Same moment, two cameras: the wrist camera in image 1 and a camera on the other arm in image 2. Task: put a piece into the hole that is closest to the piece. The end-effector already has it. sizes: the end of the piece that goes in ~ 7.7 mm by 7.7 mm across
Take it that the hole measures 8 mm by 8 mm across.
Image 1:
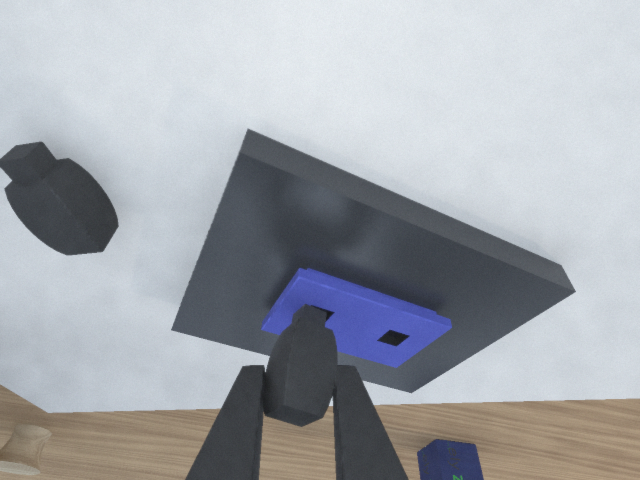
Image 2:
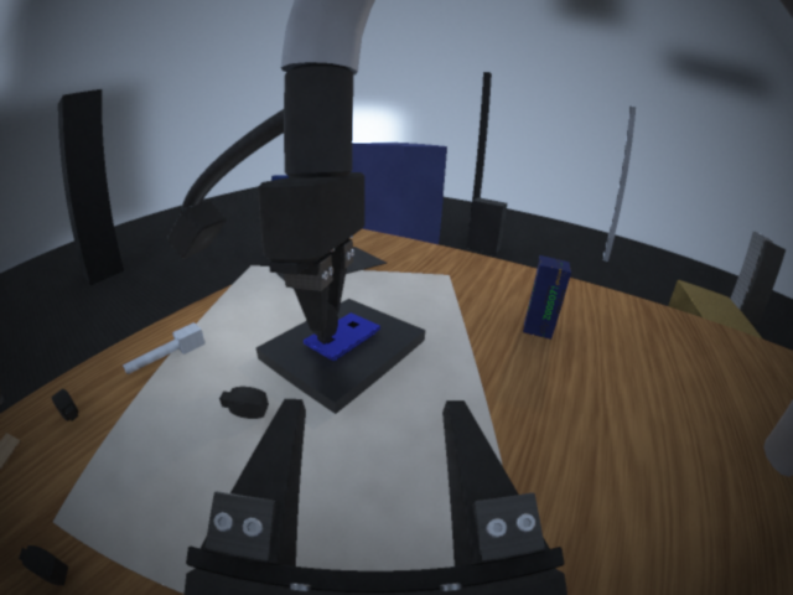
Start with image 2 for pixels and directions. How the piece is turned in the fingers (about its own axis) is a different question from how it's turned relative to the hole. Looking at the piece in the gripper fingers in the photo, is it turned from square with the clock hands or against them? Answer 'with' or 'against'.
with

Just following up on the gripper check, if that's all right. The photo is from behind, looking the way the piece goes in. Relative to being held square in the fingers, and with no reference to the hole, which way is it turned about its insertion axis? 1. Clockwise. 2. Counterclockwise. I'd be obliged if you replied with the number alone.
1

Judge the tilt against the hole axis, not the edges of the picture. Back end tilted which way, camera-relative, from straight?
Toward the camera.

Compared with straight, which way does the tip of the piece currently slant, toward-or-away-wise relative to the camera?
Away from the camera

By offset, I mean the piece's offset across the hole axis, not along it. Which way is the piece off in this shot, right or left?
It's off to the left.

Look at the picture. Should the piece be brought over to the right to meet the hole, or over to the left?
right

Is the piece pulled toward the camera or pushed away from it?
pulled

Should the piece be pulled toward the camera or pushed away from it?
pushed

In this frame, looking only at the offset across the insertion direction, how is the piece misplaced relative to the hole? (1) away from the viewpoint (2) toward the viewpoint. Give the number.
2
